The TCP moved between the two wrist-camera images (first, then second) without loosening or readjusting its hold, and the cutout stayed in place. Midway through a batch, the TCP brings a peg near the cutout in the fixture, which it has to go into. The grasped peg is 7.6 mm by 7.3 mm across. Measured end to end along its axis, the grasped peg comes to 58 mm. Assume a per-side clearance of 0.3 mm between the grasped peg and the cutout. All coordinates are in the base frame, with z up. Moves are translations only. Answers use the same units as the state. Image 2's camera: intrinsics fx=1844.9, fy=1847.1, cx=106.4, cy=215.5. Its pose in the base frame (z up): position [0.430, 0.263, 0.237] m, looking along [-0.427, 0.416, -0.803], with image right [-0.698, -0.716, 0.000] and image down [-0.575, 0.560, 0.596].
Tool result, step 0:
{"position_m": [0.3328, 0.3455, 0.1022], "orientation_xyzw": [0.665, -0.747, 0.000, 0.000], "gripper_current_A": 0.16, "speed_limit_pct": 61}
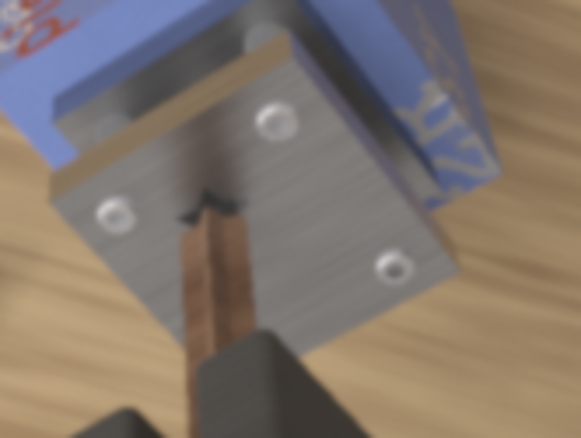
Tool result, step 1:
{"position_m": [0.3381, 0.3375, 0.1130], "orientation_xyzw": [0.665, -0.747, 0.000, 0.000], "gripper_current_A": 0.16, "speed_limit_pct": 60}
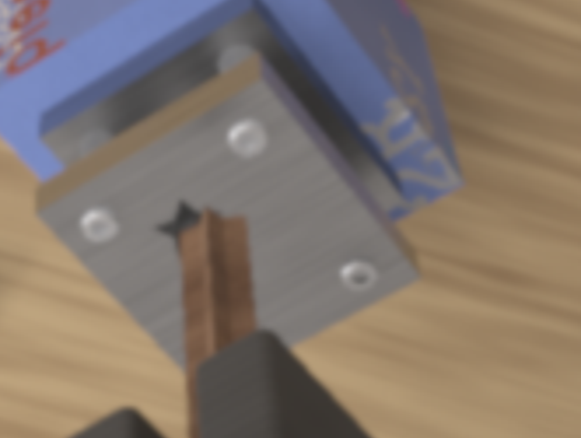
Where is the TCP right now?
[0.3381, 0.3375, 0.1130]
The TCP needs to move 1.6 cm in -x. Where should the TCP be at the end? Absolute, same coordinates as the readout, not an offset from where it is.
[0.3221, 0.3375, 0.1130]
